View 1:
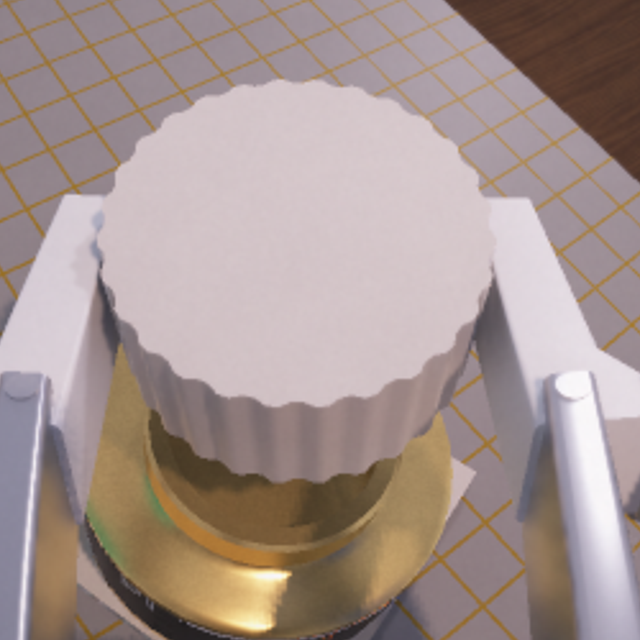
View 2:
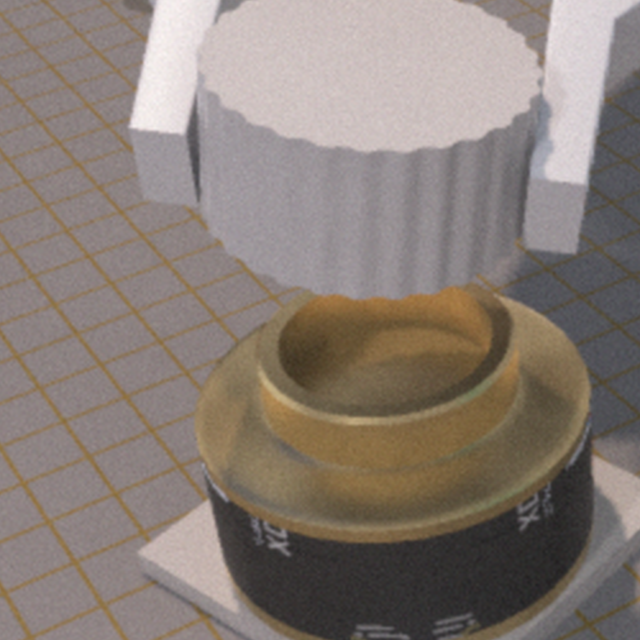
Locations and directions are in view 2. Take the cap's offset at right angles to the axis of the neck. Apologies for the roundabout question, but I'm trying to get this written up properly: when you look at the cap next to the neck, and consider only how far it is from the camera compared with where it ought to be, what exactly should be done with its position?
Move it farther from the camera
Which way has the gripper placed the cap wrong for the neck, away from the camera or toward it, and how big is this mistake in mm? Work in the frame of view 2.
Toward the camera, 5 mm.
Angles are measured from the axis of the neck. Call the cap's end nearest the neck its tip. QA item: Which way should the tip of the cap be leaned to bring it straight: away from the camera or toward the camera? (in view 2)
The tip should be leaned 2.0° toward the camera.
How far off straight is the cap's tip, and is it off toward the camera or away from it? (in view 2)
2.0°, away from the camera
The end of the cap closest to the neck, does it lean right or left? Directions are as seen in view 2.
It leans left.
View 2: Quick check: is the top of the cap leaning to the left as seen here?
No.
